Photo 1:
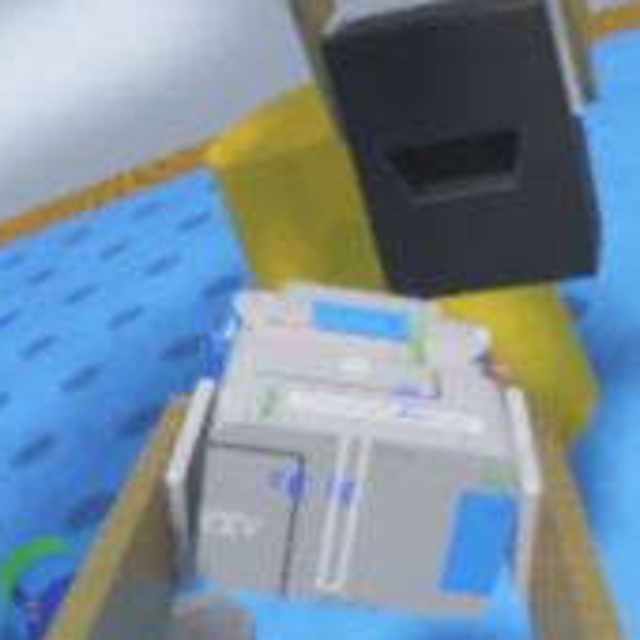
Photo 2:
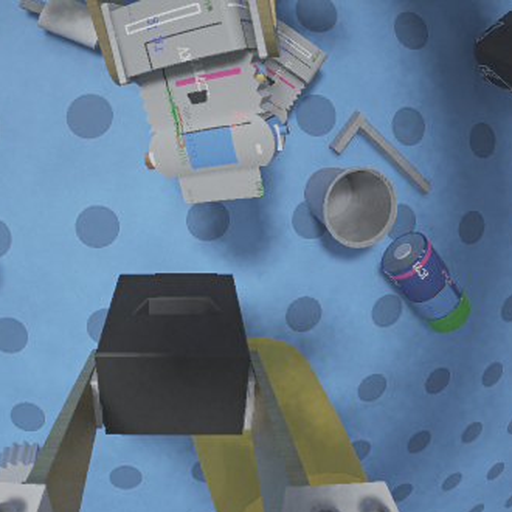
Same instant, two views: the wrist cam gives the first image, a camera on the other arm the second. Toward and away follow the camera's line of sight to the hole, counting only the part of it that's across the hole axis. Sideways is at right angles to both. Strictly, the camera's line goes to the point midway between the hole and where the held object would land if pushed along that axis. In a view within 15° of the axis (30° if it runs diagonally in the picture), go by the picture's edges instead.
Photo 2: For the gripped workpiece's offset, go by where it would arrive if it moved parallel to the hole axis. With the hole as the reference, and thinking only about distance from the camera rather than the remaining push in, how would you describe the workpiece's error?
Further from the camera than the target
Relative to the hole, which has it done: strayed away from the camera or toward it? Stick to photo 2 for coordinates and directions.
away
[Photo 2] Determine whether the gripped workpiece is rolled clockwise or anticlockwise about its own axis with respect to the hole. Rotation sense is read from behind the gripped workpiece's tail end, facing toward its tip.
clockwise
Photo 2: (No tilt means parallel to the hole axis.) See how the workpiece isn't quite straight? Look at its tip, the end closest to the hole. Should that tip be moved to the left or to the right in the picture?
Left
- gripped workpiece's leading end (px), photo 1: (355, 316)
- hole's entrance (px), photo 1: (456, 167)
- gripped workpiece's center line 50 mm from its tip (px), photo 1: (356, 488)
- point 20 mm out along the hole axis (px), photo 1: (436, 206)
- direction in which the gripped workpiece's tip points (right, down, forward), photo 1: [-0.02, -0.49, 0.87]
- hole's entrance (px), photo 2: (178, 305)
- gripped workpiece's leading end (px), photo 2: (228, 195)
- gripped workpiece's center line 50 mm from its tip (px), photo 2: (186, 22)
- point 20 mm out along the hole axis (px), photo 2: (177, 238)
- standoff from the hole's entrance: 29 mm
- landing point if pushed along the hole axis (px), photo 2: (224, 287)
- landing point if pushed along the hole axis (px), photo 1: (393, 247)
